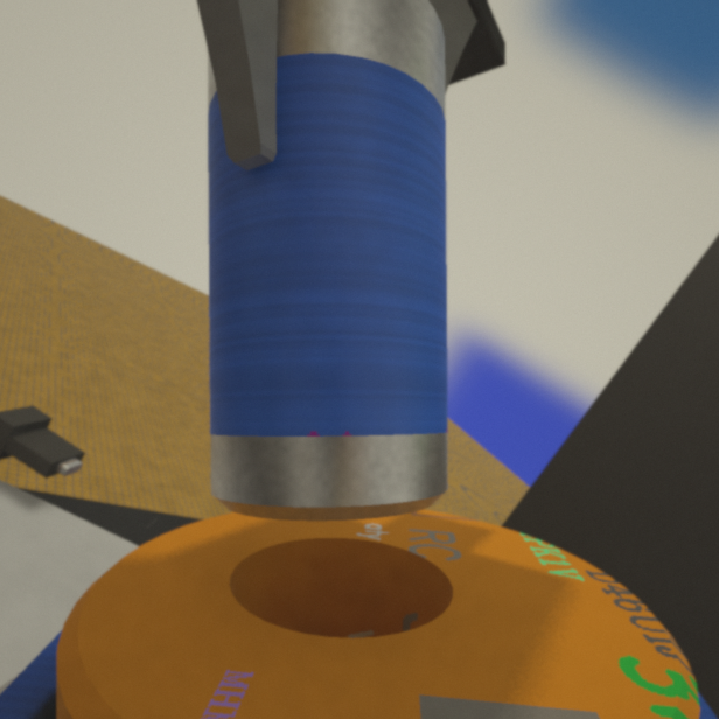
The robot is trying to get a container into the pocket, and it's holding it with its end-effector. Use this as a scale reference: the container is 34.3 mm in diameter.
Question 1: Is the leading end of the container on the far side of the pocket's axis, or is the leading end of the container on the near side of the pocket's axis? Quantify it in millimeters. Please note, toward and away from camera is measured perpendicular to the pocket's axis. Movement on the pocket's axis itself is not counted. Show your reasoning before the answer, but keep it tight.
Leading end at (331, 500), pocket at (342, 577)
Gap along the axis ≈ 14.0 mm
Pushed straight in, it lands at (326, 589)
Its miss has a component of 13.2 px to the near side
Scale that way ≈ 2.86 px/mm
Offset = 13.2 / 2.86 = 4.6 mm
=> 4.6 mm to the near side
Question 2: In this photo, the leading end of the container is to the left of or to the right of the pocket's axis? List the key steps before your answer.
Leading end at (331, 500), pocket at (342, 577)
Gap along the axis ≈ 14.0 mm
Pushed straight in, it lands at (326, 589)
Its miss has a component of 16.0 px left
Scale that way ≈ 6.38 px/mm
Offset = 16.0 / 6.38 = 2.5 mm
=> Left
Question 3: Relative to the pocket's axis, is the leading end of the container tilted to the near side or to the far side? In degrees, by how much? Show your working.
If it were straight, the container would be seen about 74° from end-on
It's seen about 81° from end-on
Its back end leans 81 - 74 = 7° to the far side, so its leading end points to the near side
=> 7° to the near side
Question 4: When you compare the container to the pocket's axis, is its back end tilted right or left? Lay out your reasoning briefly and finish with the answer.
Leading end at (331, 500)
50 mm back along its center line: (329, 164)
If it were straight, that would be at (354, 145)
The difference has a component of 26.0 px left
At about 7.04 px/mm, that's 26.0 / 7.04 = 3.7 mm
Its back end leans asin(3.7 / 50) = 4° that way, so its leading end points right
=> Left
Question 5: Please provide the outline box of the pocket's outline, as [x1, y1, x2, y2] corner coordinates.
[230, 538, 453, 637]
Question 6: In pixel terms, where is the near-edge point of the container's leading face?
(327, 520)
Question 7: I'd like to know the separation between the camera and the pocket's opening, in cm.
8.6 cm
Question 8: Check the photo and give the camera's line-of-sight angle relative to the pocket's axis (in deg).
65
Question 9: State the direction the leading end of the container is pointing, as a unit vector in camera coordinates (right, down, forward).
[0.01, 1.00, 0.00]
